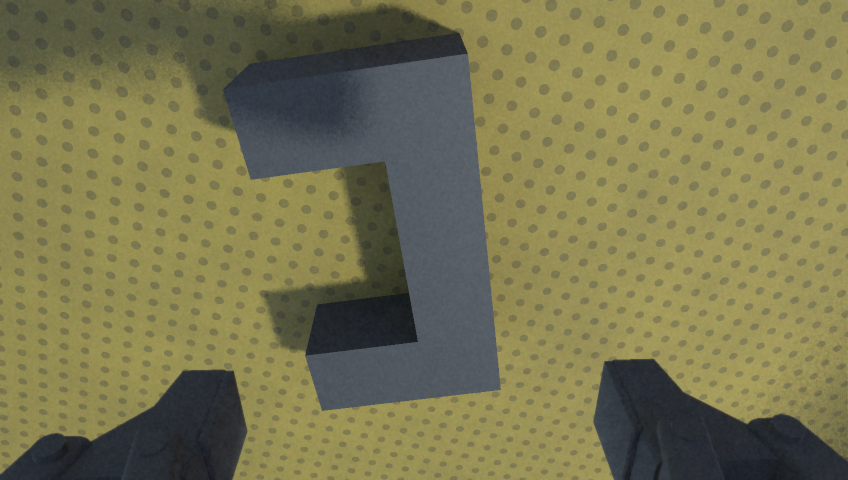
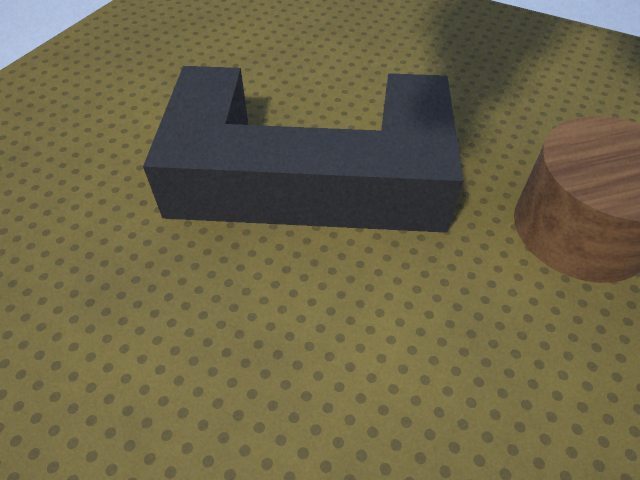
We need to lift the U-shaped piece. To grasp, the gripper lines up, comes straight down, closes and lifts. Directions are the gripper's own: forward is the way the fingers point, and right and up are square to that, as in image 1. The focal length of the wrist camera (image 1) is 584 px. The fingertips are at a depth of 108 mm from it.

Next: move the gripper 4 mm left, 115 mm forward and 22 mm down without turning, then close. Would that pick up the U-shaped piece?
Yes
